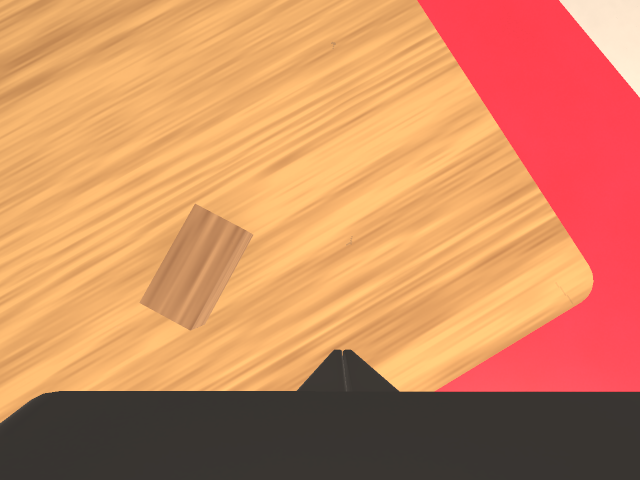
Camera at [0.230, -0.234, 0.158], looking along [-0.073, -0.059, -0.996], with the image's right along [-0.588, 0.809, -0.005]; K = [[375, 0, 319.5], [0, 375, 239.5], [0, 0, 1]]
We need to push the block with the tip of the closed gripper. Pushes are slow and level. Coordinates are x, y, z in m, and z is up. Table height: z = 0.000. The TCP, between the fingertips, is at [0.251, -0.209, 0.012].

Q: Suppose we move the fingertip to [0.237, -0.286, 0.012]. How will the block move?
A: It slides, and turns counterclockwise by about 45° (seen from above).
